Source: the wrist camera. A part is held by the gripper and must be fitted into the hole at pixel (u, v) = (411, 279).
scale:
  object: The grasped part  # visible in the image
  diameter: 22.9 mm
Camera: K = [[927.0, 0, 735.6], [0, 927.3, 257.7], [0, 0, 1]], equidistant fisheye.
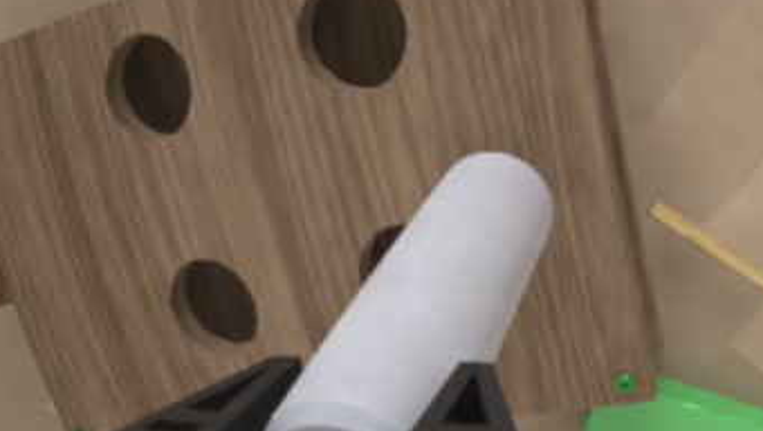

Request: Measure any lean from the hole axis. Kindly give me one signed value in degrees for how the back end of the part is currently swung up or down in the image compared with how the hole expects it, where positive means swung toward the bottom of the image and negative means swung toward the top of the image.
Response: +6°
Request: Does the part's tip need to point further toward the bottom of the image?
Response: Yes
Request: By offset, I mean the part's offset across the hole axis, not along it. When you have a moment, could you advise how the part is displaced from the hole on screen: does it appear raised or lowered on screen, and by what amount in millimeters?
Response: Raised, 17.9 mm
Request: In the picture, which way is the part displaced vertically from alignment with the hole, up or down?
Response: Up
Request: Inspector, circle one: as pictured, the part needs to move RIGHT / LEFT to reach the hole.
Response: Left
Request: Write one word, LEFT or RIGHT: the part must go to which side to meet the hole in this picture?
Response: LEFT
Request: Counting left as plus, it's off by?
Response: -21.9 mm
